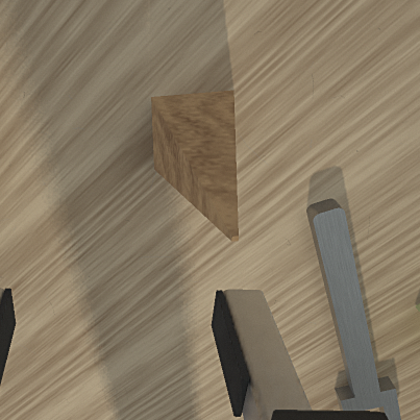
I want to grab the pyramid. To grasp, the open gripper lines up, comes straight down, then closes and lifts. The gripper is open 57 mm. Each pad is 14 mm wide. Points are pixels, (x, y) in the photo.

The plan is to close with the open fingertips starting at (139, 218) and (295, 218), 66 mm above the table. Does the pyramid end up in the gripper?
Yes.
